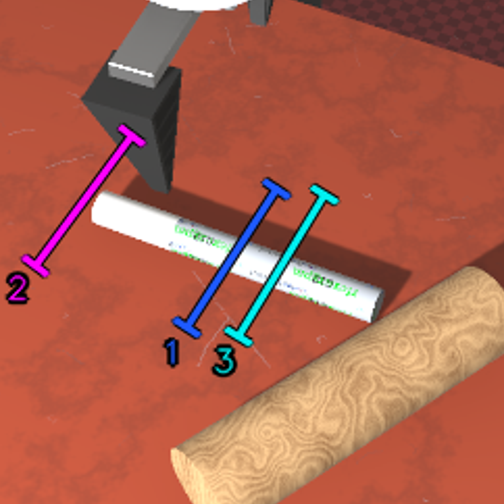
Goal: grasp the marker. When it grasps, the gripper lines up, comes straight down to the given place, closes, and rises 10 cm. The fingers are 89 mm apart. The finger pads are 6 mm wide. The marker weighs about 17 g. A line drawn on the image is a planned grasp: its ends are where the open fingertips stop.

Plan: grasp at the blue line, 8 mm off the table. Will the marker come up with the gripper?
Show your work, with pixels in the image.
Open fingertips: (186, 327) and (276, 189)
Way in: clear.
The fingers overlap it by 9 mm from their tips.
Width at the pads: 15 mm
Once gripped, the pads press on it head-on.
Weight: about 17 g
Center of mass: (235, 255), 1 mm horizontally from the middle of where it's gripped
The pads can hold that.
Answer: Yes
